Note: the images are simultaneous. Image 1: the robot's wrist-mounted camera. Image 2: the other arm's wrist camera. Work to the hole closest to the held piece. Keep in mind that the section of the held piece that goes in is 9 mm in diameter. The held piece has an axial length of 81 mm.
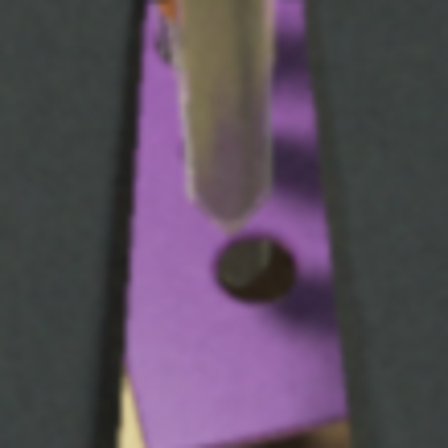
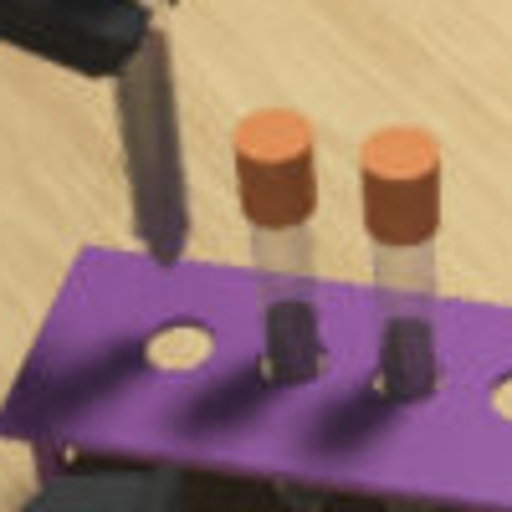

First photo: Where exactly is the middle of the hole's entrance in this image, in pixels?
[256, 266]
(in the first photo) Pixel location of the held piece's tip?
[229, 225]
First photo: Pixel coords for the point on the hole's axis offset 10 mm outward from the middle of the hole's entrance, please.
[252, 225]
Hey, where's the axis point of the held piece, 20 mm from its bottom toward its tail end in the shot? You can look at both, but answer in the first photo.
[227, 122]
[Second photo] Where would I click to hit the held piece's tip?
[168, 266]
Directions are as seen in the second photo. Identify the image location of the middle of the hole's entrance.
[179, 341]
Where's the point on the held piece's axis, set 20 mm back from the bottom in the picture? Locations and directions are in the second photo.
[155, 173]
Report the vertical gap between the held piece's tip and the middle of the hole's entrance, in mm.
13.3
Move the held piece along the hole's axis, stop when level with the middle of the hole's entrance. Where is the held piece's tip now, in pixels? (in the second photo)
[176, 328]
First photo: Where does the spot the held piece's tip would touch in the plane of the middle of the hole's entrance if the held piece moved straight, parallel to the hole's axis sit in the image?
[237, 280]
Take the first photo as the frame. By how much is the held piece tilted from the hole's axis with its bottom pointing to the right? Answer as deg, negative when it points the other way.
-3.2
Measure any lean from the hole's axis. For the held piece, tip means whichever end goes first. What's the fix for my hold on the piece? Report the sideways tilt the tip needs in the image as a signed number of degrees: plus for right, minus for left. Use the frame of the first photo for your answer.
3.2°
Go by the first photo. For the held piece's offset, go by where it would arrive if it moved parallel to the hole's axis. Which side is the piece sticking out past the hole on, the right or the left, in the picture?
left
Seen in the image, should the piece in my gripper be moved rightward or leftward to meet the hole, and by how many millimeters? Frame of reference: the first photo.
Rightward, 2.5 mm
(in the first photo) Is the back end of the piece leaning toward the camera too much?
No
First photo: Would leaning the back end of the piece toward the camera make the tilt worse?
No
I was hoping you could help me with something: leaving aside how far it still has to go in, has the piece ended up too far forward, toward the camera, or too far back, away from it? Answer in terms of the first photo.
forward
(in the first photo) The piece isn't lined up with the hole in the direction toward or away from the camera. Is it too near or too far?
Too near
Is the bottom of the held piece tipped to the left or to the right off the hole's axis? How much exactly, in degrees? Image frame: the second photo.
0.3° left
